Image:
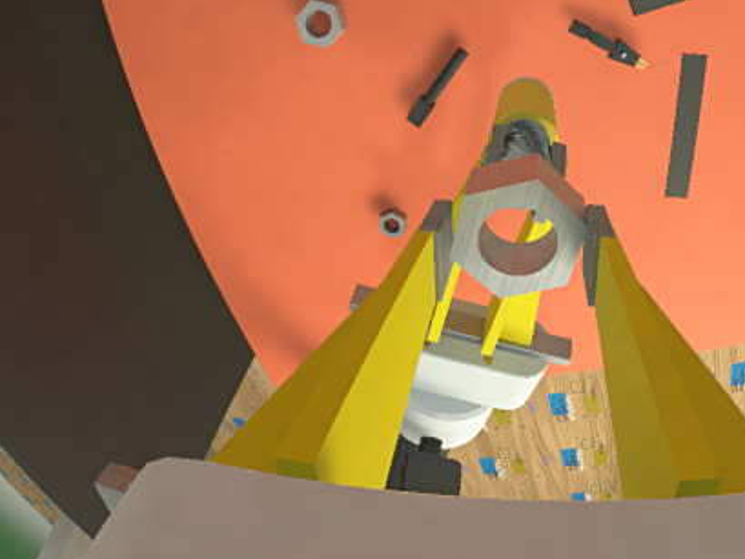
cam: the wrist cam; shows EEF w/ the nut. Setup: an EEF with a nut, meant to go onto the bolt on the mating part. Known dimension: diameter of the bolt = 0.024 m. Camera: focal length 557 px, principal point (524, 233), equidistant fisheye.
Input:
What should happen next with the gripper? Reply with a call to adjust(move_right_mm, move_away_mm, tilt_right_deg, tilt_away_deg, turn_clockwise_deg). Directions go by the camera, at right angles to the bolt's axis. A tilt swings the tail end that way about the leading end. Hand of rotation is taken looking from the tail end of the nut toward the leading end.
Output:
adjust(0.0, 0.0, 0, 0, 0)

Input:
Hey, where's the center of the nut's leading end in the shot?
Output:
(519, 211)

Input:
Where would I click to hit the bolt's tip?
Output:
(521, 183)

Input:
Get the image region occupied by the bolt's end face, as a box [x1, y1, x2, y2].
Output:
[492, 156, 550, 209]

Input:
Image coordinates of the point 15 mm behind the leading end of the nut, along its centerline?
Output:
(518, 233)

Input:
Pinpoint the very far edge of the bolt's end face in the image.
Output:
(519, 209)

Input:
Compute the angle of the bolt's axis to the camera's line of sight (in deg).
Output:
25.3

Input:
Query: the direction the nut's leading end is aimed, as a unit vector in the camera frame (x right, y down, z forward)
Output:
[0.02, -0.50, 0.86]

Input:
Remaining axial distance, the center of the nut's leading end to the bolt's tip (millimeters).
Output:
22.1 mm

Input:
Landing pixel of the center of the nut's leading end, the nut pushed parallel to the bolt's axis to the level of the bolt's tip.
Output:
(521, 183)

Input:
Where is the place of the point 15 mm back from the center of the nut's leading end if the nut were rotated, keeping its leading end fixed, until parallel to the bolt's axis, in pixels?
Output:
(518, 233)

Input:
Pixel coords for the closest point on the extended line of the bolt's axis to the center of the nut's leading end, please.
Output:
(519, 211)
